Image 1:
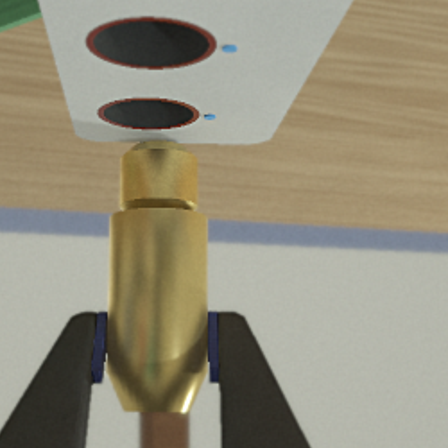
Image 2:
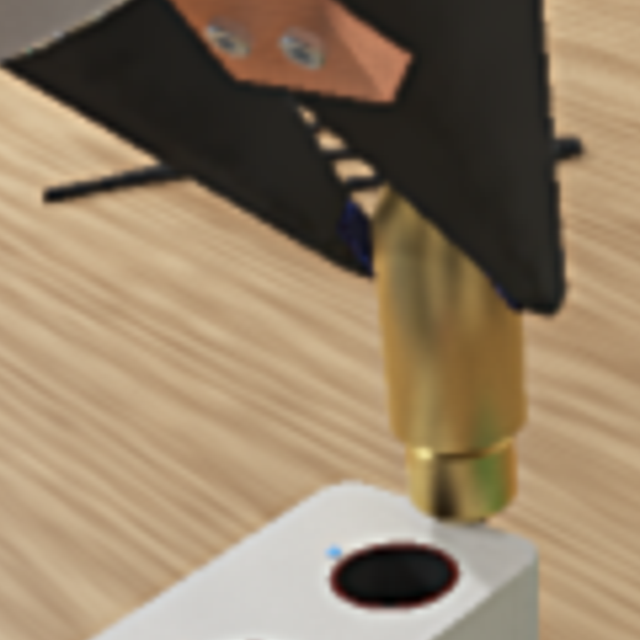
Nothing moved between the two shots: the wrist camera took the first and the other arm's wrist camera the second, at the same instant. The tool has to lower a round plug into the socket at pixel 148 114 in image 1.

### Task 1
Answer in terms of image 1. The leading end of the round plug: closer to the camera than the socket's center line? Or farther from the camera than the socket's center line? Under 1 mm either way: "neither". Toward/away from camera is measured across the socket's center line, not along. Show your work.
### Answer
Image 1: leading end at [159, 149], socket at [148, 114]
Image 2: leading end at [464, 505], socket at [394, 575]
Let g be the gap along the axis, d the offset away from image 1's camera, and s the offset to the right in image 1
s ≈ 2.0 mm
In image 1 it looks 6.7 mm out along the axis: 0.95 g + 0.31 d = 6.7
In image 2 it looks 10.5 mm across the axis (right is positive): 0.64 d - 0.77 s = 10.5
Solving: g = 0.9 mm, d = 18.8 mm
So: farther

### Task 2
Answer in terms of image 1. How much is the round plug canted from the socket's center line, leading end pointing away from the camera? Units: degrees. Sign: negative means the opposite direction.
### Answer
2

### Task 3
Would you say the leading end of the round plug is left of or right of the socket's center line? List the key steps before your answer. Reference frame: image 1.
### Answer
Leading end at [159, 149], socket at [148, 114]
Gap along the axis ≈ 0.9 mm
Pushed straight in, it lands at [159, 144]
Its miss has a component of 10.7 px right
Scale that way ≈ 5.43 px/mm
Offset = 10.7 / 5.43 = 2.0 mm
So: right

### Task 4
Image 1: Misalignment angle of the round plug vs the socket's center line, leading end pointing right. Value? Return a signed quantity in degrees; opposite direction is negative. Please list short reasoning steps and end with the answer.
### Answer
Leading end at [159, 149]
50 mm back along its center line: [156, 410]
If it were straight, that would be at [158, 410]
The difference has a component of 1.2 px left
At about 5.43 px/mm, that's 1.2 / 5.43 = 0.2 mm
Its rear end leans asin(0.2 / 50) = 0° that way
So: 0
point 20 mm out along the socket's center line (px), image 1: [148, 228]
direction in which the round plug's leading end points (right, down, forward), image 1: [0.00, -0.98, 0.20]
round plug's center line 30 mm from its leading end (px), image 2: [450, 310]
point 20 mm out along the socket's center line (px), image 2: [384, 443]
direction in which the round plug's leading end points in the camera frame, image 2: [0.09, 0.80, 0.60]
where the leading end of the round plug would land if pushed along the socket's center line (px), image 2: [464, 511]

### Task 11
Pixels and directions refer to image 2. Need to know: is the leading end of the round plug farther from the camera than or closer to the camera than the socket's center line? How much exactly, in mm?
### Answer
farther, 16.0 mm
